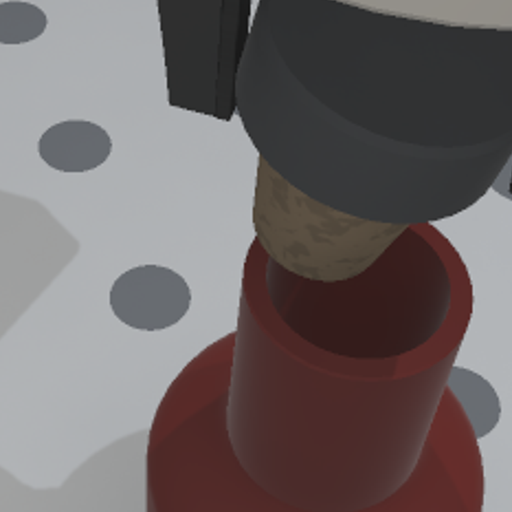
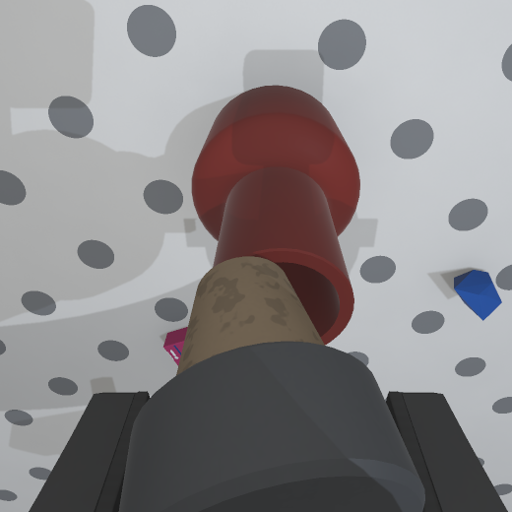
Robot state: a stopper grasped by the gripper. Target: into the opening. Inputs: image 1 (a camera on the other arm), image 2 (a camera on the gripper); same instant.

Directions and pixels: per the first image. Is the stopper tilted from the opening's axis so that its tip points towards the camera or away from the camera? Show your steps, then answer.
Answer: If it were straight, the stopper would be seen about 41° from end-on
It's seen about 40° from end-on
Its tail end leans 41 - 40 = 1° towards the camera, so its tip points away from the camera
Final answer: away

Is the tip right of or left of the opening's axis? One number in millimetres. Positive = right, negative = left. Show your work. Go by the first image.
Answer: Tip at (317, 224), opening at (358, 280)
Gap along the axis ≈ 1.8 mm
Pushed straight in, it lands at (315, 232)
Its miss has a component of 51.7 px left
Scale that way ≈ 6.73 px/mm
Offset = 51.7 / 6.73 = 7.7 mm
Final answer: -7.7

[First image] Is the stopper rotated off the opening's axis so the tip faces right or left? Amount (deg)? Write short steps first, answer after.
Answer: Tip at (317, 224)
30 mm back along its center line: (380, 91)
If it were straight, that would be at (344, 75)
The difference has a component of 38.4 px right
At about 7.72 px/mm, that's 38.4 / 7.72 = 5.0 mm
Its tail end leans asin(5.0 / 30) = 10° that way, so its tip points left
Final answer: 10 degrees left

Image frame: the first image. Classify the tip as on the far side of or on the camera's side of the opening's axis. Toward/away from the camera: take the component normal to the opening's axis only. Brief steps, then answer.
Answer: The first image: tip at (317, 224), opening at (358, 280)
The second image: tip at (243, 292), opening at (280, 308)
Let g be the gap along the axis, d the offset away from the first image's camera, and s the offset to the right in the first image
s ≈ -7.7 mm
In the first image it looks 6.7 mm out along the axis: 0.62 g + 0.78 d + 0.03 s = 6.7
In the second image it looks -3.5 mm out along the axis: 0.74 g - 0.68 d - 0.02 s = -3.5
Solving: g = 1.9 mm, d = 7.4 mm
Final answer: far side
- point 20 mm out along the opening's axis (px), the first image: (380, 189)
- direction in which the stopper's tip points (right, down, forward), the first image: [-0.23, 0.59, 0.78]
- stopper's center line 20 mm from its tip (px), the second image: (255, 384)
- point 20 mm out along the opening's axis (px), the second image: (283, 398)
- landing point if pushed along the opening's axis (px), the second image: (243, 286)

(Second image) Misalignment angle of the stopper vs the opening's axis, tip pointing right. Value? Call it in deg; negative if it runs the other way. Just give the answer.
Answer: -10

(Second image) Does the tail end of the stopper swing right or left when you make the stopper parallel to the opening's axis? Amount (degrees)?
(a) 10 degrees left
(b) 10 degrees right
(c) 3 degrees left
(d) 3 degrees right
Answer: a

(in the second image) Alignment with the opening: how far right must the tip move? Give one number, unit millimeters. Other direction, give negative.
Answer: +8.3

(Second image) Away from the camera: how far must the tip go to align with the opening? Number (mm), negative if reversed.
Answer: +6.6

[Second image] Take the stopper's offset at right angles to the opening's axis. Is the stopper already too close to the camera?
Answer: Yes
